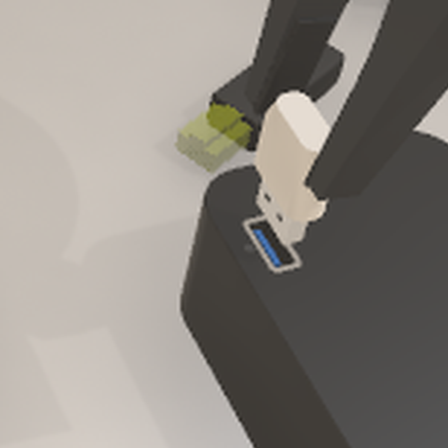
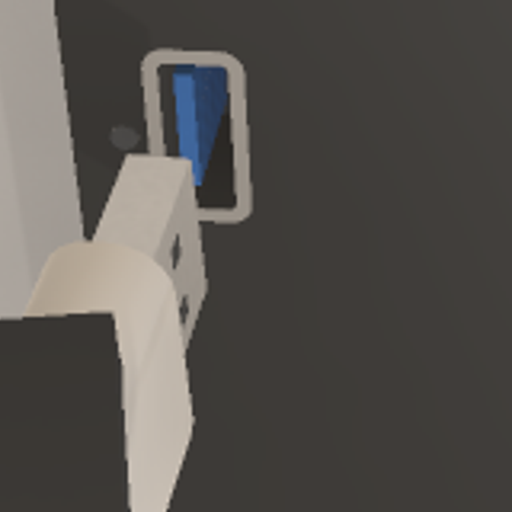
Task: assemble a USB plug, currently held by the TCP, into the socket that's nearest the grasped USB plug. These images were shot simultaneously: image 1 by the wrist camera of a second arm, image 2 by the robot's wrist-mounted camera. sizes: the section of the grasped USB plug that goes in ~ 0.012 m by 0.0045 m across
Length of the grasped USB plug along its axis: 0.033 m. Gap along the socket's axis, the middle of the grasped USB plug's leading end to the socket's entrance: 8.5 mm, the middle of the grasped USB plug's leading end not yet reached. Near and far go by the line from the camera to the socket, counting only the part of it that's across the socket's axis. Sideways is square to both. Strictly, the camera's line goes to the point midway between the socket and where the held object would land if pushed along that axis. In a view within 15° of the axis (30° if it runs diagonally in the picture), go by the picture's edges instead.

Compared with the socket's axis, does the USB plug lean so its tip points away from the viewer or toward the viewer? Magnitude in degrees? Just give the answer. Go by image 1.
Away, 5.2°
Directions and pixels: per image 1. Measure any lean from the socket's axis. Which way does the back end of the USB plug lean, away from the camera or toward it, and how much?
Toward the camera, 5.2 degrees.
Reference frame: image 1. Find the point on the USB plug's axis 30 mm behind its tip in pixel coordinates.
x=303, y=129
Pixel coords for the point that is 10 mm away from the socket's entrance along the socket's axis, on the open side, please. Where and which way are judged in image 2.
x=171, y=225
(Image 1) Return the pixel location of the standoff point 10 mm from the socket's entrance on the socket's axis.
x=280, y=212
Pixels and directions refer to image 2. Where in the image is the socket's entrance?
x=197, y=138
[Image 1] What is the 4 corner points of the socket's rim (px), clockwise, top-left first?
x=247, y=224, x=268, y=218, x=296, y=263, x=275, y=268
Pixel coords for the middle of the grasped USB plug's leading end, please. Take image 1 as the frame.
x=279, y=220
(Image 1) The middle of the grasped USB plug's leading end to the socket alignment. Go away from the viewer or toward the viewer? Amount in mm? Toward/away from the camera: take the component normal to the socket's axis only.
Away, 1.1 mm
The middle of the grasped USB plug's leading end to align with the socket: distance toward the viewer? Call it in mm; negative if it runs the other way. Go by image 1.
-1.1
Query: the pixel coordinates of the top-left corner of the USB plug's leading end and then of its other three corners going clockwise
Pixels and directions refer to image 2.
x=126, y=151, x=191, y=156, x=208, y=289, x=146, y=282
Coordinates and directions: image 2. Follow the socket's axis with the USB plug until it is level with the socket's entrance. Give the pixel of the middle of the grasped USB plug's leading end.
x=190, y=148
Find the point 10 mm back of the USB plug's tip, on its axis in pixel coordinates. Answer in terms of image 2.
x=130, y=323
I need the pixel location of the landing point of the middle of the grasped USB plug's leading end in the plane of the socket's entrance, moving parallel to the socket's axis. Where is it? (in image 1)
x=271, y=247
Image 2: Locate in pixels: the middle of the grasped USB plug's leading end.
x=168, y=222
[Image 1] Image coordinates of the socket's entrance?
x=271, y=243
